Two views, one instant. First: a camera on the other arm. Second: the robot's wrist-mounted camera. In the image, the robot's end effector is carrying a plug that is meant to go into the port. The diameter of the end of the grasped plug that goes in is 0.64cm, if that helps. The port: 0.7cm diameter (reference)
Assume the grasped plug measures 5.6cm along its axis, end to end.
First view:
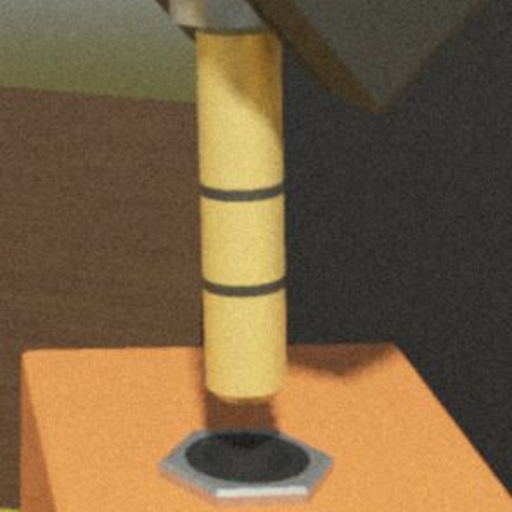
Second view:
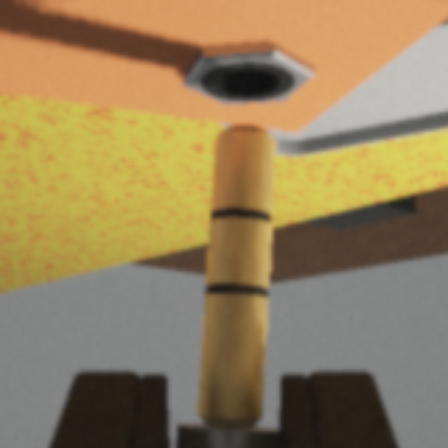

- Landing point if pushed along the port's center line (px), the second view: (245, 83)
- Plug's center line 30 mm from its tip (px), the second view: (229, 426)
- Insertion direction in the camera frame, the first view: [-0.04, 0.95, 0.32]
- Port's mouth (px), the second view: (247, 82)
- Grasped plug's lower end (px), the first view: (246, 394)
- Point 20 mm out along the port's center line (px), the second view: (249, 267)

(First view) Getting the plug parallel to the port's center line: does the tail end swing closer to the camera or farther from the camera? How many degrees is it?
Closer, 2°
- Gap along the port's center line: 5.4 mm
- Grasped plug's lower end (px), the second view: (245, 131)
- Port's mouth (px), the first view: (247, 457)
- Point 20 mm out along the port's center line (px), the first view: (259, 218)
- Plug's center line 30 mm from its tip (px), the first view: (237, 16)
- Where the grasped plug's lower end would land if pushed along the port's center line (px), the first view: (243, 457)

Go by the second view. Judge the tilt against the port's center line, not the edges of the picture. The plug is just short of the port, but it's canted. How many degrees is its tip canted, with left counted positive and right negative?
-4°
